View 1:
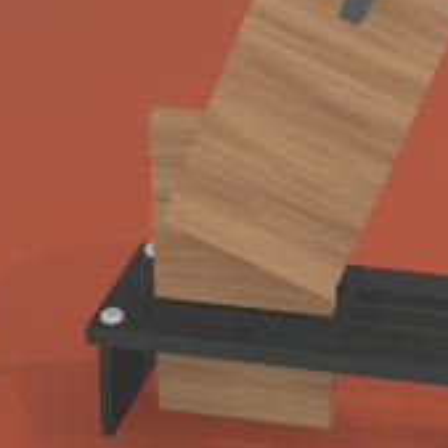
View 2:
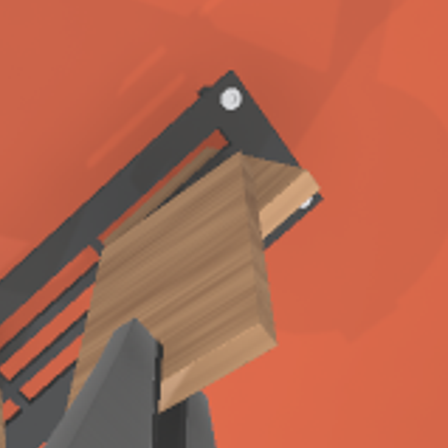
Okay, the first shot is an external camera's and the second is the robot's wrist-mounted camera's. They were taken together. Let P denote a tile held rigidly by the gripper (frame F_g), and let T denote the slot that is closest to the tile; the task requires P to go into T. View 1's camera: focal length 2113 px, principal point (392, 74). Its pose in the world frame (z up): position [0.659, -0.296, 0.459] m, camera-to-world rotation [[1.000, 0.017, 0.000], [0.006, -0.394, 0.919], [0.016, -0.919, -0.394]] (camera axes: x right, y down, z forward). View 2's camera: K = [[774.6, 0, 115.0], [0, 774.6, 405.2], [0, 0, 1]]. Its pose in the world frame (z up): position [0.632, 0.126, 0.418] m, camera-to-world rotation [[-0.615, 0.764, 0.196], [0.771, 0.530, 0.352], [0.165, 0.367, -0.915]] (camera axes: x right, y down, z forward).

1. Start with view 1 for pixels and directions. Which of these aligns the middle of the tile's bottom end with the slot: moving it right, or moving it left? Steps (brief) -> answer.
Tip at (247, 256), slot at (235, 318)
Gap along the axis ≈ 17.8 mm
Pushed straight in, it lands at (248, 316)
Its miss has a component of 13.1 px right
Scale that way ≈ 3.84 px/mm
Offset = 13.1 / 3.84 = 3.4 mm
=> Left
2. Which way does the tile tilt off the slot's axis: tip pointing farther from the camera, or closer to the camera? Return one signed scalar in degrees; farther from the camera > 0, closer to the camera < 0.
3
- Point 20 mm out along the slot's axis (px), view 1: (234, 250)
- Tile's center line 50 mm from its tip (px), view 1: (318, 93)
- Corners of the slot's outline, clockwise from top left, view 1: (150, 302), (329, 322), (323, 335), (142, 314)
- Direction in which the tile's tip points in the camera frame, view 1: [-0.38, 0.84, 0.39]
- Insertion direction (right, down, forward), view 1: [-0.02, 0.92, 0.39]
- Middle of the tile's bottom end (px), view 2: (174, 210)
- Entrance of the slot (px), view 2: (164, 191)
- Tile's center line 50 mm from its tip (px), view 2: (168, 299)
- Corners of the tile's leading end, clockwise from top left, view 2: (102, 249), (239, 150), (252, 168), (115, 264)
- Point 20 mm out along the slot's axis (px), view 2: (180, 199)
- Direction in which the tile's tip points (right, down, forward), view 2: [0.09, -0.61, 0.79]
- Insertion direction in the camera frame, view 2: [-0.17, -0.37, 0.92]
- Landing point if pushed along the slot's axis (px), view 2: (160, 202)
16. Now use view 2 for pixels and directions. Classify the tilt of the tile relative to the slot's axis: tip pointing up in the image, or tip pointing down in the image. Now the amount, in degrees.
Up, 16°
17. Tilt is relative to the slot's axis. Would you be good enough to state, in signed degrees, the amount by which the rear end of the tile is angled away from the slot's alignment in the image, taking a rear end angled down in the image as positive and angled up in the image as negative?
+16°
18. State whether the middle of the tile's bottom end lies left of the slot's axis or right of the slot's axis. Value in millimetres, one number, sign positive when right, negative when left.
-1.2
